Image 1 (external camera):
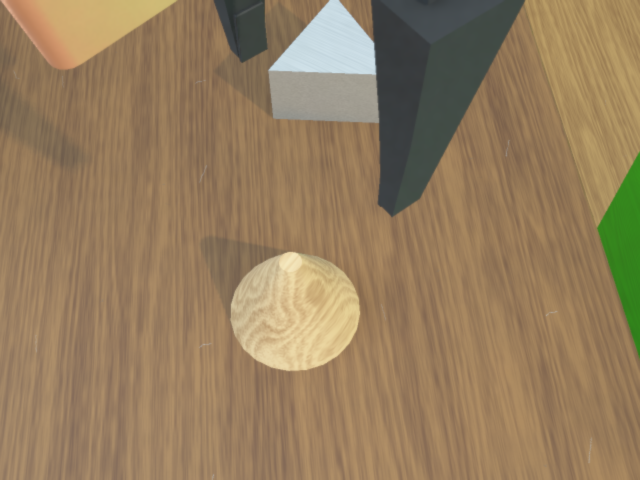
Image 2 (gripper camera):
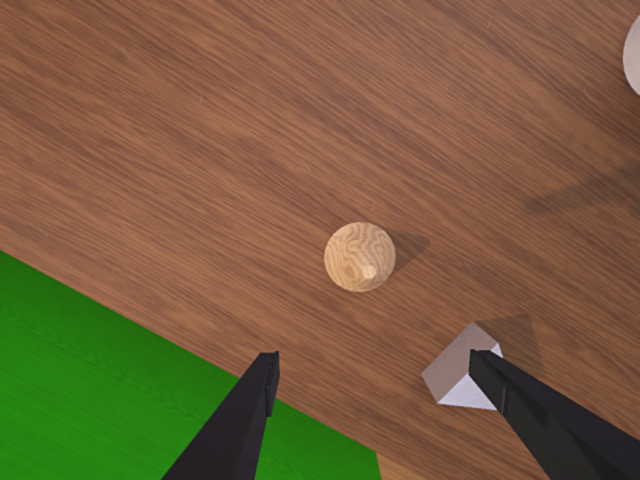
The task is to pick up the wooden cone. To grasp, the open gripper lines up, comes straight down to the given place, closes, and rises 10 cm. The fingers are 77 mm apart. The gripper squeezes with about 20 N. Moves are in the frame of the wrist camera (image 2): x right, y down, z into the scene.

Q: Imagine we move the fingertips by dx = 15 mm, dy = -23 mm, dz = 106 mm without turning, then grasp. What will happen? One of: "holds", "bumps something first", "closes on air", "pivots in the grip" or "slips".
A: closes on air

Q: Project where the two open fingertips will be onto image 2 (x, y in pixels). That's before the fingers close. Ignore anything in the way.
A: (318, 274) and (418, 274)

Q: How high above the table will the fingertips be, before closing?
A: 62 mm

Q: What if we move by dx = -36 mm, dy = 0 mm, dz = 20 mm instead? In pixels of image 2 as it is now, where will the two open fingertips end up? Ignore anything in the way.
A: (208, 345) and (370, 344)

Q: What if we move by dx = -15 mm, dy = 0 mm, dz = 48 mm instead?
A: (266, 327) and (400, 326)

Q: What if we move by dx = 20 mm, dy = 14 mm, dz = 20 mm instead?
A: (328, 375) and (489, 373)

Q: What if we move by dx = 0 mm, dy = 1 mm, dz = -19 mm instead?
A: (271, 390) and (497, 388)

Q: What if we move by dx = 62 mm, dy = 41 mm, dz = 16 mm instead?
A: (418, 438) and (585, 436)

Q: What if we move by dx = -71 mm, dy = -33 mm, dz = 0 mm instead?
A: (105, 282) and (294, 281)

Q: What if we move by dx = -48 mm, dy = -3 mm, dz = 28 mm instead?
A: (191, 334) and (344, 333)

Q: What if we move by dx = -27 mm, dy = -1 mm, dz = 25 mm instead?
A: (231, 339) and (387, 337)
